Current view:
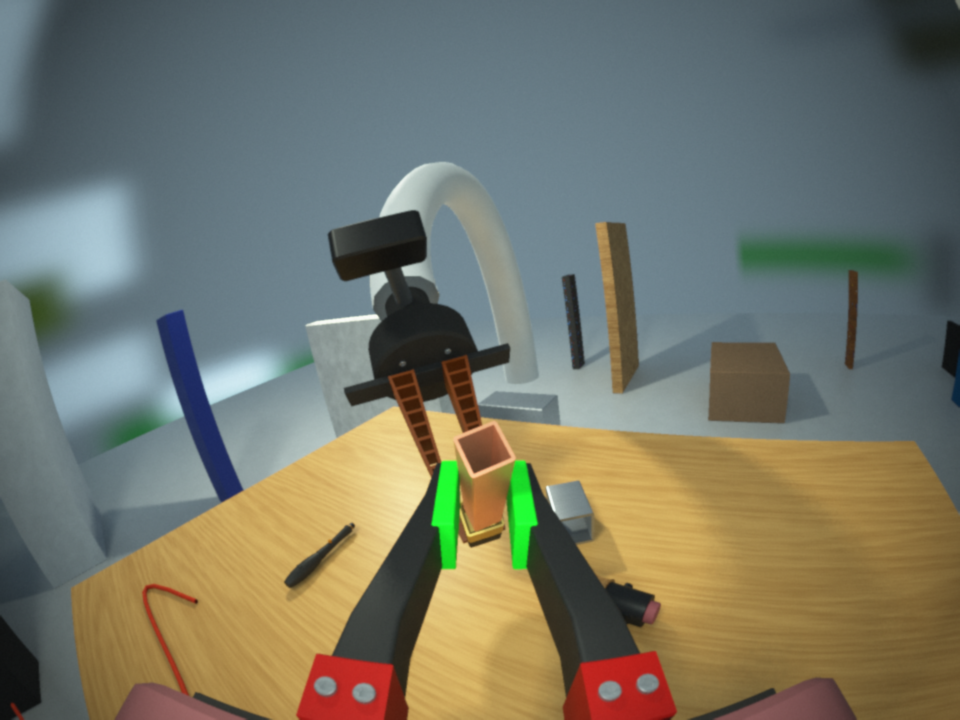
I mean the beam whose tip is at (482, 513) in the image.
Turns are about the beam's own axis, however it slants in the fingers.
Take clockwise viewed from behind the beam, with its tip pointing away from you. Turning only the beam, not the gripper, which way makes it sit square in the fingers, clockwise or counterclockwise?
clockwise
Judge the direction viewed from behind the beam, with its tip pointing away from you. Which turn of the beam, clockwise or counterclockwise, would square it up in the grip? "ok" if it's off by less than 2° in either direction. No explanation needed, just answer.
clockwise
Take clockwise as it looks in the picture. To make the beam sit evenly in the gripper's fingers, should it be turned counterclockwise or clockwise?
clockwise
